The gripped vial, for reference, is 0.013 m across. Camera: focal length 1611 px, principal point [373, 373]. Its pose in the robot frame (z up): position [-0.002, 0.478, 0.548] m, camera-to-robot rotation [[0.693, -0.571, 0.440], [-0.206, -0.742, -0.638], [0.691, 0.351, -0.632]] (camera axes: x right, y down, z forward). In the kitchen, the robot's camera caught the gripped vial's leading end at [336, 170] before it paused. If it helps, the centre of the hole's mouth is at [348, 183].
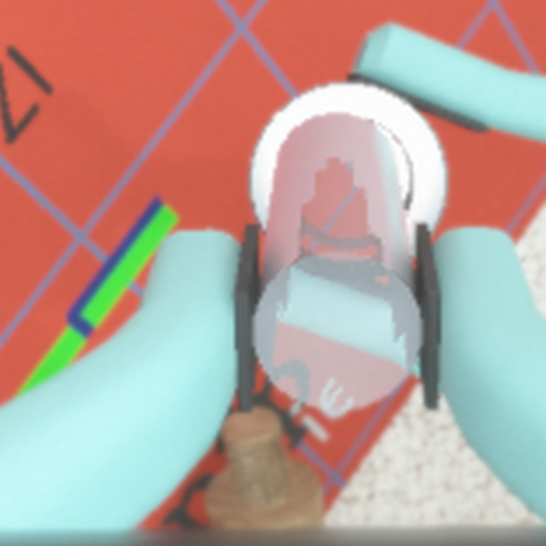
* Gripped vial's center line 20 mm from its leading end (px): [336, 226]
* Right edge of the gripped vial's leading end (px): [392, 170]
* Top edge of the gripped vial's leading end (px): [336, 115]
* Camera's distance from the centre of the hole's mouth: 18.5 cm
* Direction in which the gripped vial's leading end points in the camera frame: [-0.02, -0.38, 0.93]
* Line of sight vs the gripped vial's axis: 15°
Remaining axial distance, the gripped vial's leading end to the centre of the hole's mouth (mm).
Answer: Can't tell exactly from nearly end-on: about 6 to 26 mm. A side view would settle it.
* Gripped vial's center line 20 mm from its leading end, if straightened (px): [334, 175]
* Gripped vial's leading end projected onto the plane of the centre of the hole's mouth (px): [337, 168]
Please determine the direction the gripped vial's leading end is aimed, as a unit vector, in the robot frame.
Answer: [0.61, -0.31, -0.73]
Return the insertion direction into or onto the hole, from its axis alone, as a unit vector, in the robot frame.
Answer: [0.51, -0.52, -0.69]
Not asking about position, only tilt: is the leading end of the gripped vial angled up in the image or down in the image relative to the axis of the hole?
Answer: Up
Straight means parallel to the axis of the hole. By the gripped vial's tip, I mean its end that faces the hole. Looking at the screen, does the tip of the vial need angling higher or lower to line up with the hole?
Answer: Lower
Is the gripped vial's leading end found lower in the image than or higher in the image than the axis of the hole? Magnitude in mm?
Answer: 1.7 mm higher
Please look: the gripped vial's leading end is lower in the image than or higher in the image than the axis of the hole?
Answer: Higher
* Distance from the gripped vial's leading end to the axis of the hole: 2.1 mm
